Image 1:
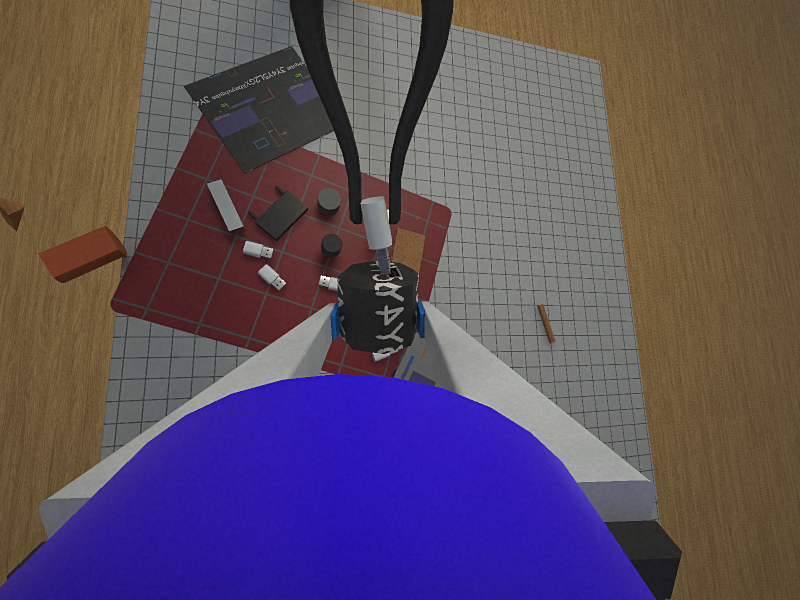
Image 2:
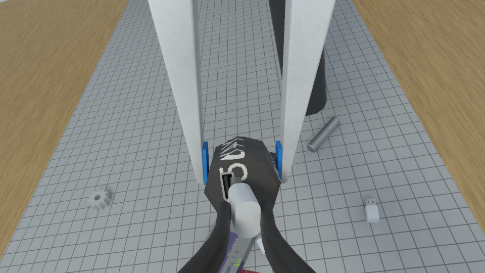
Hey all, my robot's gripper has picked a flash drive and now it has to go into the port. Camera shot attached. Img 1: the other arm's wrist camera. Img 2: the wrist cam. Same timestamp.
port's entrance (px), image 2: (228,186)
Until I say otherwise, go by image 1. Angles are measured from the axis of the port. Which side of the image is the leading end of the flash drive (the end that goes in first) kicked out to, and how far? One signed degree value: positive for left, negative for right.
-10°
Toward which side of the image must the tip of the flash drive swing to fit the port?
Left
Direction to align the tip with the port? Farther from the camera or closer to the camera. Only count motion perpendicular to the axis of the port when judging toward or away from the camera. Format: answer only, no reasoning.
closer
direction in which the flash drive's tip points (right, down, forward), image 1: [0.16, 0.90, 0.41]
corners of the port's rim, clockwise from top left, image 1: (385,268), (395,267), (400,276), (389,277)
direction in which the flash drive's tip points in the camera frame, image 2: [-0.17, -0.22, 0.96]
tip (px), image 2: (235,189)
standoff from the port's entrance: 0.6 mm
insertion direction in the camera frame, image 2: [0.00, -0.24, 0.97]
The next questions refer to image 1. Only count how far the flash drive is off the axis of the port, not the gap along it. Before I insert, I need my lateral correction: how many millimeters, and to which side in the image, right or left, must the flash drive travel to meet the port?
3.1 mm, right
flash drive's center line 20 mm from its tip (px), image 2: (242,207)
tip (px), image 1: (385,270)
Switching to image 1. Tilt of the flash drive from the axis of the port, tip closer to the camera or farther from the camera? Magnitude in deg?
1° farther
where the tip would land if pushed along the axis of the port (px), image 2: (235,188)
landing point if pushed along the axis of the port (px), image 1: (385,271)
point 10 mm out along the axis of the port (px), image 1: (392,250)
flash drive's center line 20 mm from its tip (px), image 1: (377,226)
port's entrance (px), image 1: (392,272)
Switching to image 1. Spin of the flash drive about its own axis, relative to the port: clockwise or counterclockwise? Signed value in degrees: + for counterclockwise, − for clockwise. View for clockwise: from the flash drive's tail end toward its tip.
-8
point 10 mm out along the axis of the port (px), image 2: (227,195)
